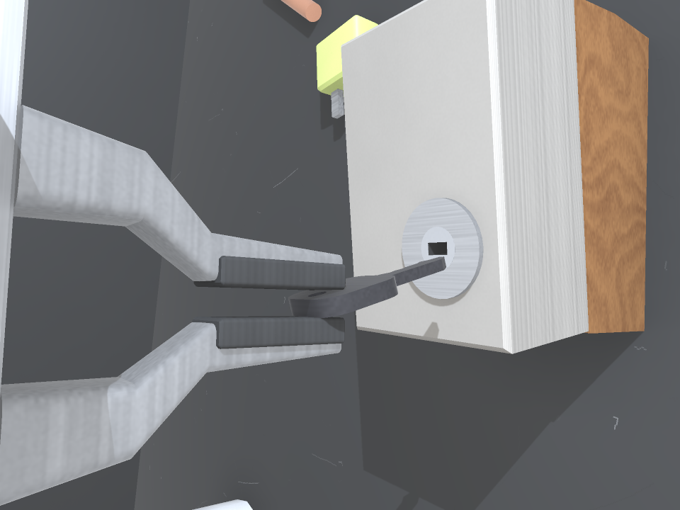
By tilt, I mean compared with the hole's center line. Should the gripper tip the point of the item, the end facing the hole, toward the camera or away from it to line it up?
Away from it
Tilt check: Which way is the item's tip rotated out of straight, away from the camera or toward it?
The tip is rotated 5° toward the camera.
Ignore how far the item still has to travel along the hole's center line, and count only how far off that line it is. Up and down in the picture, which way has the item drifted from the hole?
Down
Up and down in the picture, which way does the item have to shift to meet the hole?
Up
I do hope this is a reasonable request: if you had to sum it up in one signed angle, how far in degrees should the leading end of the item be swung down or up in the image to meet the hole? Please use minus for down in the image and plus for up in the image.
-9°
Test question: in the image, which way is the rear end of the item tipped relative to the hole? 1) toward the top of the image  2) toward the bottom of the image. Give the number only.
2
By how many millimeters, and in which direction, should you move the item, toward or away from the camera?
11.1 mm away from the camera
